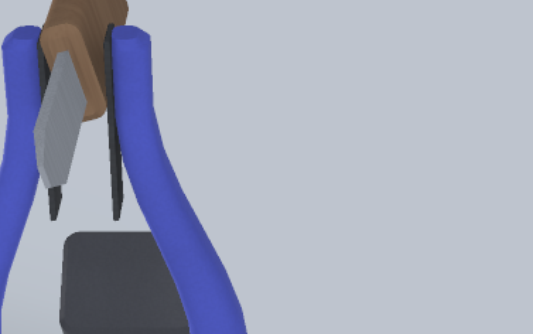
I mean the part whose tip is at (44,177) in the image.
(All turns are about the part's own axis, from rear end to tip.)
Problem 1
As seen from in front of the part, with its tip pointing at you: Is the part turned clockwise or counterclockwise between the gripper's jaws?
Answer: Counterclockwise

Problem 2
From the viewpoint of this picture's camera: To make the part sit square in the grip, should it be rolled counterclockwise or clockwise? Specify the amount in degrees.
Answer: Clockwise, 15 deg
